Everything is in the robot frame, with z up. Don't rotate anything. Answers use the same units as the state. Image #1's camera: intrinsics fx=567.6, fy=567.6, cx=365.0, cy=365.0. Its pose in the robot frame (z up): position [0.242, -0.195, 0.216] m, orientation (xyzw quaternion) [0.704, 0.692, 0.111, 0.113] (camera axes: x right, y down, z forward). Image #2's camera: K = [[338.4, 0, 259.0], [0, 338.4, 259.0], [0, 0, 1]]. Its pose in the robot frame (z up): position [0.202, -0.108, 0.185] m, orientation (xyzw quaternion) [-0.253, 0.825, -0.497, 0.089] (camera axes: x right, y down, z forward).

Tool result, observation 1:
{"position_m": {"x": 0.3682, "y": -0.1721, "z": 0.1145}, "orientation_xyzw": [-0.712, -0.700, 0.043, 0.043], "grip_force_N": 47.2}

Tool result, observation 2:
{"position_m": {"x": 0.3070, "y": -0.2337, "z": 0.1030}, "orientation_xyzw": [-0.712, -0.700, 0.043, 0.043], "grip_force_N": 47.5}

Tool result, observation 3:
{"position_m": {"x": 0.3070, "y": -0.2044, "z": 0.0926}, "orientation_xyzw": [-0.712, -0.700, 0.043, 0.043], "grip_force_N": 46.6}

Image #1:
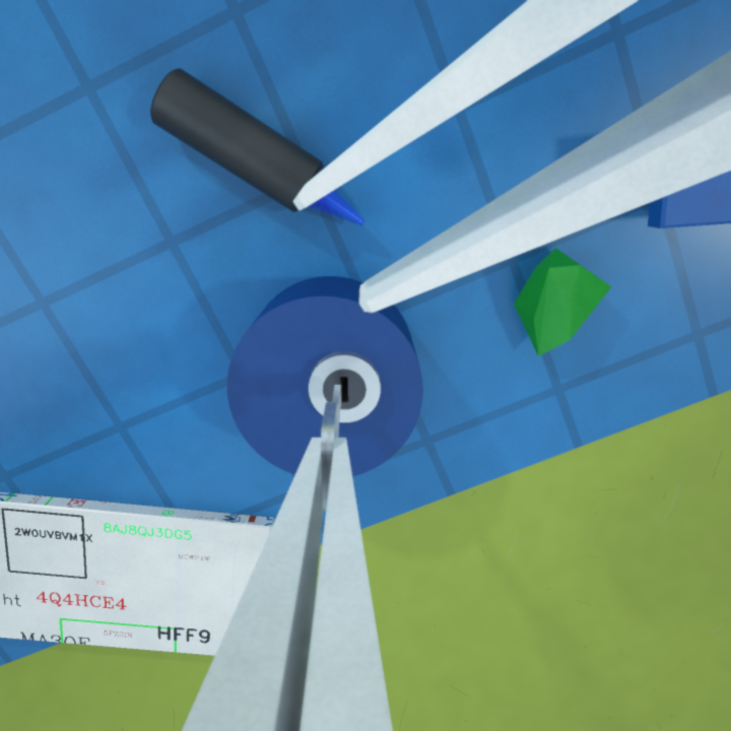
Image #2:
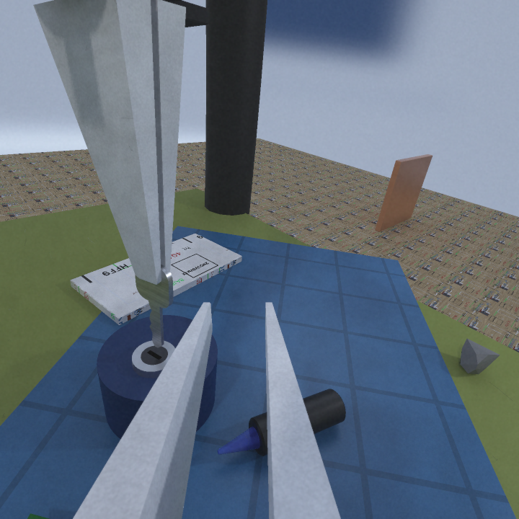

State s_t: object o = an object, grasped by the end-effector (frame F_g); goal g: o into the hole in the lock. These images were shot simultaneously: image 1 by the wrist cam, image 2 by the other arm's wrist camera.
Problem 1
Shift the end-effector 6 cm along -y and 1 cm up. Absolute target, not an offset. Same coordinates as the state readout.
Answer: {"x": 0.3070, "y": -0.2644, "z": 0.1026}
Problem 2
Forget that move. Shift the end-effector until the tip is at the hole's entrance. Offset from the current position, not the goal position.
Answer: {"x": 0.0008, "y": 0.0017, "z": -0.0058}
